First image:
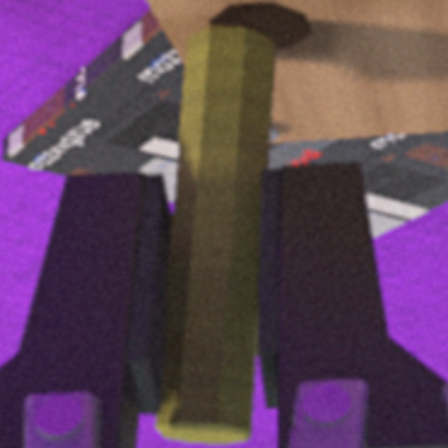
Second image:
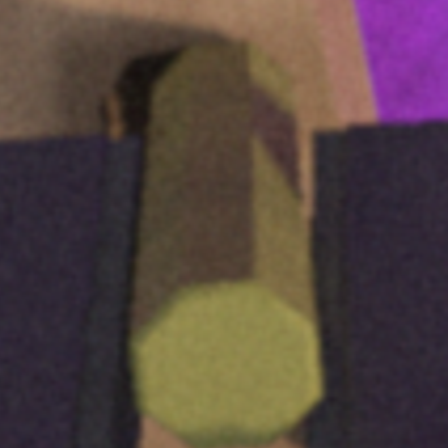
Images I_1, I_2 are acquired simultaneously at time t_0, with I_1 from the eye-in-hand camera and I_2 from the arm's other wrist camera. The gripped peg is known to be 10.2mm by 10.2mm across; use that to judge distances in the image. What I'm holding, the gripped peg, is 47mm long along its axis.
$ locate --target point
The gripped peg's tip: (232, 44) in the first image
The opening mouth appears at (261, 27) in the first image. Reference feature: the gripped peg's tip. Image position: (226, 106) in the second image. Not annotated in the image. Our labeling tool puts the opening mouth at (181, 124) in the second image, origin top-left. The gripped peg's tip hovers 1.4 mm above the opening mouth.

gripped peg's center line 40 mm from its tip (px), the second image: (226, 319)
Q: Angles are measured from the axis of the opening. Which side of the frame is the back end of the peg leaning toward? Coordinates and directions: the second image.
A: Right
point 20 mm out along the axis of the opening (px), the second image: (162, 225)
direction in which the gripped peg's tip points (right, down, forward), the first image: [0.03, -0.96, 0.29]
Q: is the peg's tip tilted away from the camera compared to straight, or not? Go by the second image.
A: yes
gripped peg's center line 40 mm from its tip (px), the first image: (208, 371)
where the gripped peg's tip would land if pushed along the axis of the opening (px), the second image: (227, 100)
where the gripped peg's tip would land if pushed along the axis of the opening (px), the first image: (232, 34)
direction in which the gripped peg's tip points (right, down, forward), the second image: [-0.12, -0.40, 0.91]
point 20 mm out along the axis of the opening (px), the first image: (258, 183)
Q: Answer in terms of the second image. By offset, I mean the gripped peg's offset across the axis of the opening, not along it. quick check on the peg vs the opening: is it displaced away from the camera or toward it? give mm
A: toward the camera, 3 mm
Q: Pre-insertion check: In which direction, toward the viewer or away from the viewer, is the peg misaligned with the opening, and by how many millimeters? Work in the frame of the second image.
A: Toward the viewer, 3 mm
